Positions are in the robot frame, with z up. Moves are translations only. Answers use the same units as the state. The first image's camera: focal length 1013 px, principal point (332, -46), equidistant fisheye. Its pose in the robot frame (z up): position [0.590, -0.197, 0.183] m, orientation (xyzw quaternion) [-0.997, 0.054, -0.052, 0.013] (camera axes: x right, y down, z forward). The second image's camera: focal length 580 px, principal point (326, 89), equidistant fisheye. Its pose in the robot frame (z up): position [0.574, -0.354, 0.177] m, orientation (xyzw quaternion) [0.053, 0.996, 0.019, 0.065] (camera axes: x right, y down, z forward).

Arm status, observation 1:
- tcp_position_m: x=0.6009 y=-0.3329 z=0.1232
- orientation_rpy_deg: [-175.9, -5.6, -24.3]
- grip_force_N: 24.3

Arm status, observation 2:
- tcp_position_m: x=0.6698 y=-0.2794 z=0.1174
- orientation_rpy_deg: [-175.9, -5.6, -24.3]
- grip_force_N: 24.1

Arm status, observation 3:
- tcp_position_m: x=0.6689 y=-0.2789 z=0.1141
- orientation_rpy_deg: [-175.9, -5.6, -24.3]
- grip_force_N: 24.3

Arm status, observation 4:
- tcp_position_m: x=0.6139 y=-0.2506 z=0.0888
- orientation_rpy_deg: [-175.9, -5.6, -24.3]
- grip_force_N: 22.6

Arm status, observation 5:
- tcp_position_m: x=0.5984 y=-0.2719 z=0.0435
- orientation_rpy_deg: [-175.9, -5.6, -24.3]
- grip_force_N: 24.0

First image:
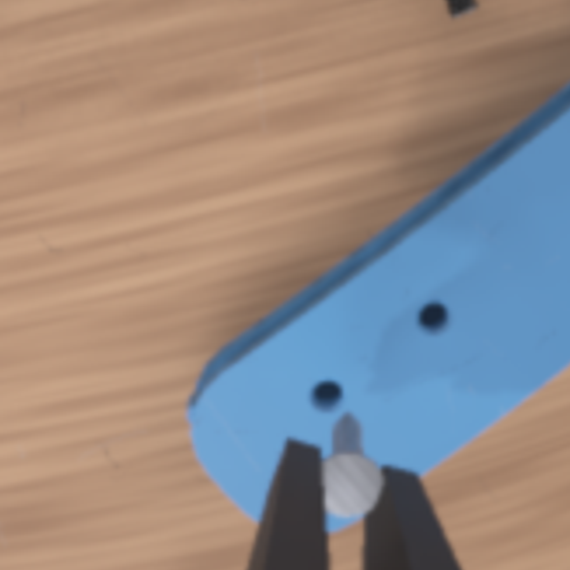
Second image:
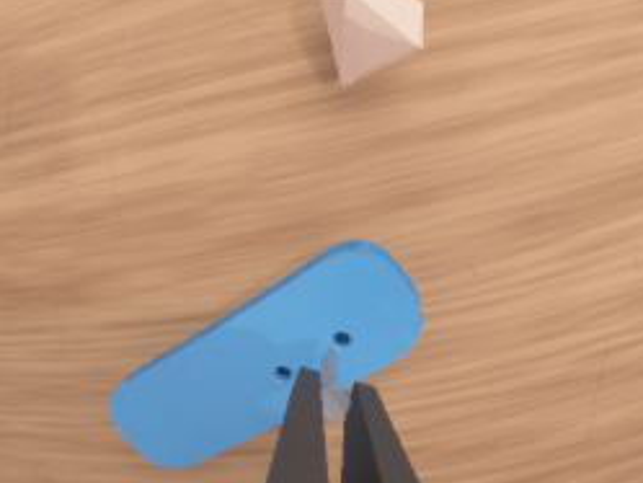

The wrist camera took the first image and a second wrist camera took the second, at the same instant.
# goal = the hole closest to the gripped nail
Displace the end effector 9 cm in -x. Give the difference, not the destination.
x=-0.0900 y=0.0000 z=0.0000
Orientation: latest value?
[-175.9, -5.6, -24.3]
